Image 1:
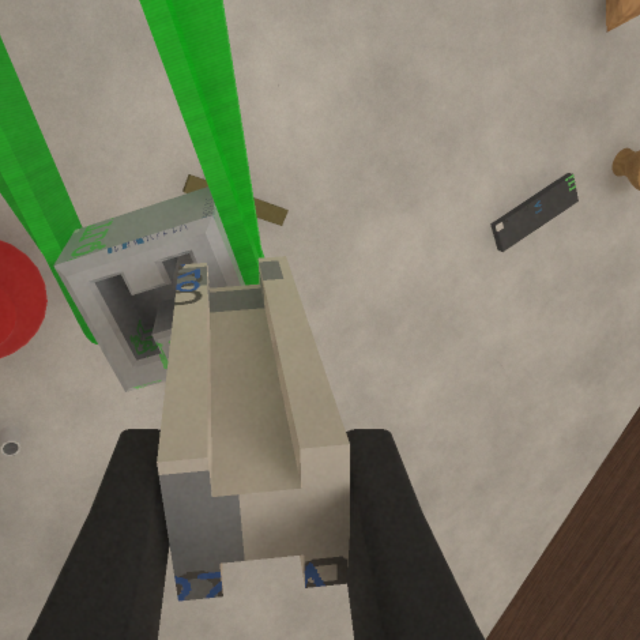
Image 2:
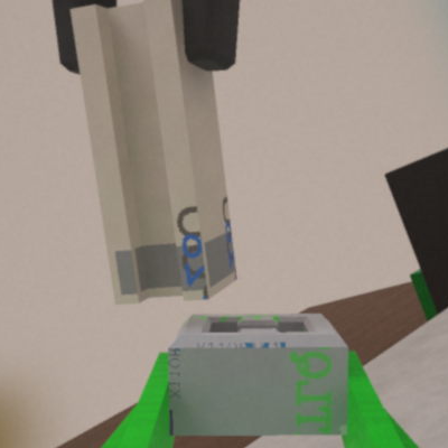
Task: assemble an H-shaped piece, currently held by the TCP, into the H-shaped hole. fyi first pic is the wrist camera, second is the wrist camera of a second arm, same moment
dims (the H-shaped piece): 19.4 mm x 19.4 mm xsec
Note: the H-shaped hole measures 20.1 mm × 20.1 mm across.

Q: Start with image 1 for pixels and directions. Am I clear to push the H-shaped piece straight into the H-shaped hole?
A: No. Swing the H-shaped piece's rear end 3° left and 7° farther from the camera, pivoting on its tip. Roll it 16° counterclockwise, as seen from its rear end. Shift the H-shaped piece 14.3 mm left and 7.6 mm farther from the camera. Then slide it straight in.
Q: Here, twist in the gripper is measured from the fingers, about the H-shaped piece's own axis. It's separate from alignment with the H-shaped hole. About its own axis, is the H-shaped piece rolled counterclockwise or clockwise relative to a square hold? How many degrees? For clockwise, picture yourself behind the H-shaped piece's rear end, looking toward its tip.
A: counterclockwise, 3°
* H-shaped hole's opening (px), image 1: x=160, y=312
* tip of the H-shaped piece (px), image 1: x=236, y=308
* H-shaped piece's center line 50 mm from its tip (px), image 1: x=255, y=493
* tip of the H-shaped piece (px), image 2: x=178, y=291
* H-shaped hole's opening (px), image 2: x=258, y=324
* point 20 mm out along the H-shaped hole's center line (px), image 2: x=257, y=226
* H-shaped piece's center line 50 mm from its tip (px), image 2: x=144, y=36
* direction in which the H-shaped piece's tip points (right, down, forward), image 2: [0.11, 0.97, 0.20]
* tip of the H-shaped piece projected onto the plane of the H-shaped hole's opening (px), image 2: x=179, y=324
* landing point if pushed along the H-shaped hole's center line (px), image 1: x=237, y=290
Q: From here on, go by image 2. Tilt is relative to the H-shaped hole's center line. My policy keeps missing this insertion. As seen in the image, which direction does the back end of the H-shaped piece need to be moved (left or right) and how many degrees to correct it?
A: Right, 6 degrees
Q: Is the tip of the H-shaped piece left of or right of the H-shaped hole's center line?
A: left
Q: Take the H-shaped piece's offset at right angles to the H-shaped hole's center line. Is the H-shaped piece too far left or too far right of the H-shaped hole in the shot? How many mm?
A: Left, 16.2 mm
